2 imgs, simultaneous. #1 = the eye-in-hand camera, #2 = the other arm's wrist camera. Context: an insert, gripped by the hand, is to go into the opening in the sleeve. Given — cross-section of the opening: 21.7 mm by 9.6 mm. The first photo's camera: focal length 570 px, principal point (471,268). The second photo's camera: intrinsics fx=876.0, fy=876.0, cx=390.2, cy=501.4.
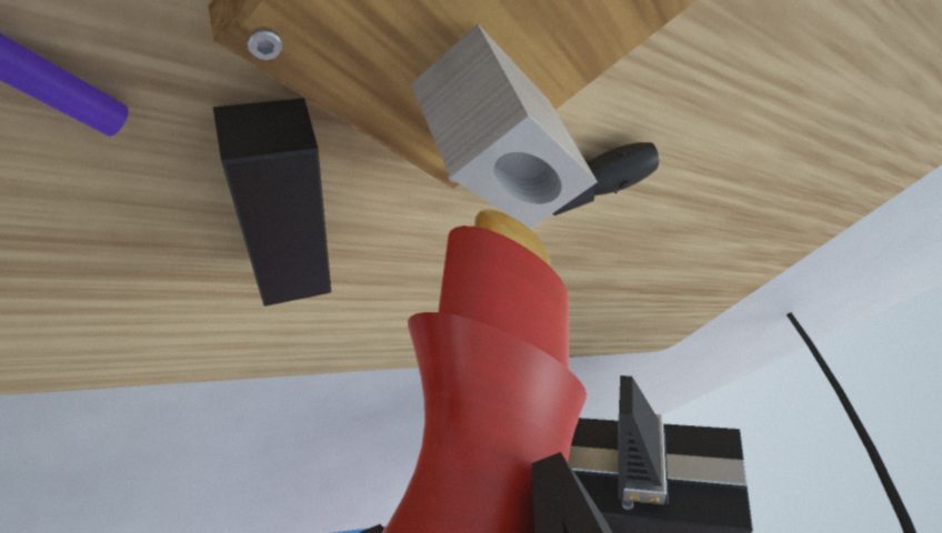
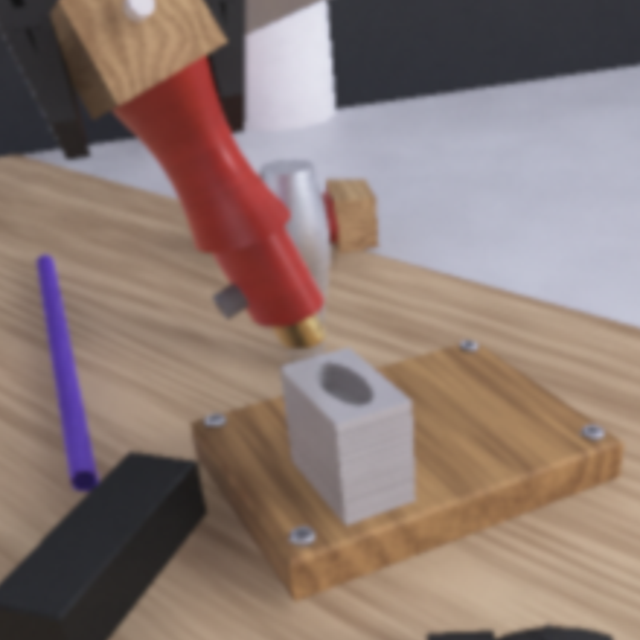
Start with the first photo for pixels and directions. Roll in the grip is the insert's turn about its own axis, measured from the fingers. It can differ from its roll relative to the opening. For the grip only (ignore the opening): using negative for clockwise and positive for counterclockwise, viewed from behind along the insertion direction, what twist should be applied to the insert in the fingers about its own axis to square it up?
-11.9°
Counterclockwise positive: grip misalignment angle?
+11.9°
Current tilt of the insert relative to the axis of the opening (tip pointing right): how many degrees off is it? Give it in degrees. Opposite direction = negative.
22.5
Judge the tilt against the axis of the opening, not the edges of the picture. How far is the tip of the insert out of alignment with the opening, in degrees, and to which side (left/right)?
22.5 degrees, right
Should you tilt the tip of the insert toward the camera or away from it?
toward
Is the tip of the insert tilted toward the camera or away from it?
away
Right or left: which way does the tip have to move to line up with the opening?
right
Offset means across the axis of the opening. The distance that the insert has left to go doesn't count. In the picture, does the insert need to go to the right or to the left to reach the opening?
It needs to go to the right.
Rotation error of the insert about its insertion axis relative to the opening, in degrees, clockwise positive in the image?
-1.6
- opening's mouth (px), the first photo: (529,180)
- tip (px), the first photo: (514,238)
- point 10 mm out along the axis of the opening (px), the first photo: (550,220)
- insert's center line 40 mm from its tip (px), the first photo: (500,466)
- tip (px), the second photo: (303,337)
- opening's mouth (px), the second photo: (343,383)
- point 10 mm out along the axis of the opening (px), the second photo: (339,340)
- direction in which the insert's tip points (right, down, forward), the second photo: [0.44, 0.76, 0.48]
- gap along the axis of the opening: 11 mm
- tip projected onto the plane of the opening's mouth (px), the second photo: (308,384)
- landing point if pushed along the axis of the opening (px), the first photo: (492,192)
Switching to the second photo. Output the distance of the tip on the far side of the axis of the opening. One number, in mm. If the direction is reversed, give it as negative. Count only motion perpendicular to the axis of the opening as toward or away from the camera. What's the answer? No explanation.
1
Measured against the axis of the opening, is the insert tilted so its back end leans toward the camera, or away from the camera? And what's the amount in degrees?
away, 6.2 degrees
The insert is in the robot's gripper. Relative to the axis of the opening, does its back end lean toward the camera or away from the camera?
away
